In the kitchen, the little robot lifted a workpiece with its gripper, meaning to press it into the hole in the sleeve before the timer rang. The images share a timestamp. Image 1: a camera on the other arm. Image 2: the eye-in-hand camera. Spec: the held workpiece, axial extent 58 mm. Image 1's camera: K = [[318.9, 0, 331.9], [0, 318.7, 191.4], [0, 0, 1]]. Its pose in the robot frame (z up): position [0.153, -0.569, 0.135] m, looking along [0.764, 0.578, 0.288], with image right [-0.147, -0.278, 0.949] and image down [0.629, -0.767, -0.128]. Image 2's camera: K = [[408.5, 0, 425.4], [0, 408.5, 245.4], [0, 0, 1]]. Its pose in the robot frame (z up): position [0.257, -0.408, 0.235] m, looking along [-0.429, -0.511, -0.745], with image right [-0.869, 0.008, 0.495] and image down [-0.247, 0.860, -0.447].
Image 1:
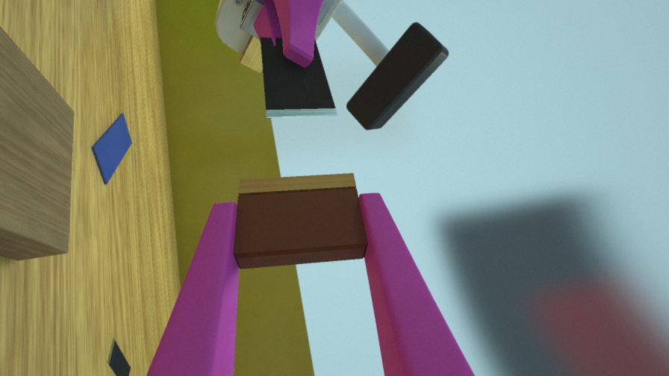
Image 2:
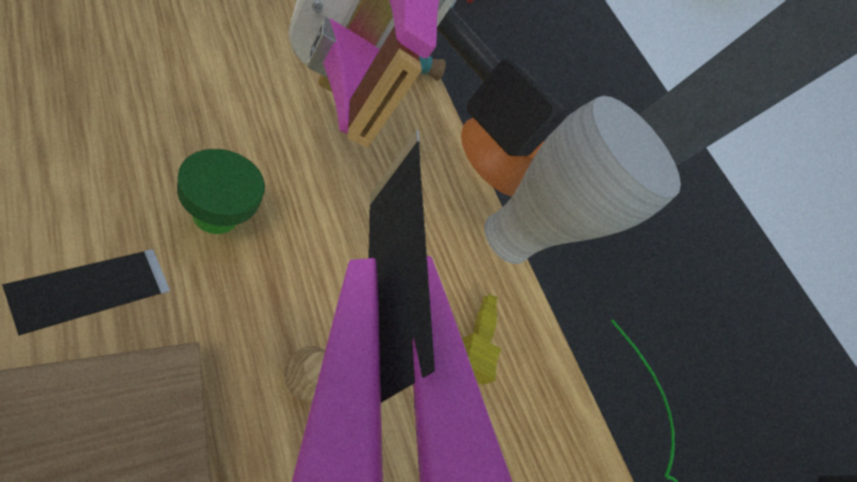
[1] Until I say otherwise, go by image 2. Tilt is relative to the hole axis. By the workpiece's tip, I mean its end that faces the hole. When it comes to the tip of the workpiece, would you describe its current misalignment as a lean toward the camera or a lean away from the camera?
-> Toward
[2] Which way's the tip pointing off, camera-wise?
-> Toward the camera.
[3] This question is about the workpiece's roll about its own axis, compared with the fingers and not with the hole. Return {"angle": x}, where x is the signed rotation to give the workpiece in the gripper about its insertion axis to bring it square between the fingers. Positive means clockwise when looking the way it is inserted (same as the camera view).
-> {"angle": -30}
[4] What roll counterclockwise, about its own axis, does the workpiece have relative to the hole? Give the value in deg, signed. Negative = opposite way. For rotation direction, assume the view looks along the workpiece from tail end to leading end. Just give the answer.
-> 3
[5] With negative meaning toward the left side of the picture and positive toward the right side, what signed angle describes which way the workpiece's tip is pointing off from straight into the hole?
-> +2°
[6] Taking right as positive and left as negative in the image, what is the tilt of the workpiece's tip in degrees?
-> 2°
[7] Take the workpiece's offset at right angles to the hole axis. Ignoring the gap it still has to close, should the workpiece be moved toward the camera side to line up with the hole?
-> No
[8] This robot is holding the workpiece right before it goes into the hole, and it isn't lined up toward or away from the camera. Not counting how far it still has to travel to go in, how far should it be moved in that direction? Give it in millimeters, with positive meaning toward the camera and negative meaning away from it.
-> -2.6 mm
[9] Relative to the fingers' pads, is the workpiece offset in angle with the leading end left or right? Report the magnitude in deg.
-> Right, 2 degrees
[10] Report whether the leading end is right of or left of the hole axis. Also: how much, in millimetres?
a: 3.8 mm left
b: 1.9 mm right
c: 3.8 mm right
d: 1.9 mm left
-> b
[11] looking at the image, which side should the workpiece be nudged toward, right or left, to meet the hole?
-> left
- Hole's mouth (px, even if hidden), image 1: (298, 184)
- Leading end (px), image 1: (302, 116)
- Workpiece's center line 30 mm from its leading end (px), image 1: (294, 70)
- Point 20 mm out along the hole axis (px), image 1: (295, 138)
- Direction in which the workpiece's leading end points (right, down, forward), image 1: [0.18, 0.77, -0.61]
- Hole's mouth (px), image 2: (382, 106)
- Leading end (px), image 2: (392, 165)
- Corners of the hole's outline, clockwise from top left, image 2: (403, 70), (408, 73), (364, 138), (359, 136)
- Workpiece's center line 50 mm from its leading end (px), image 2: (394, 350)
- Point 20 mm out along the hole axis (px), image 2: (384, 146)
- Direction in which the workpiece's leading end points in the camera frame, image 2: [-0.06, -0.81, 0.59]
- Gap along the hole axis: 31.3 mm
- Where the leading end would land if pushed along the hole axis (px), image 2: (388, 99)
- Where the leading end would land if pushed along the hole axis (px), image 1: (308, 183)
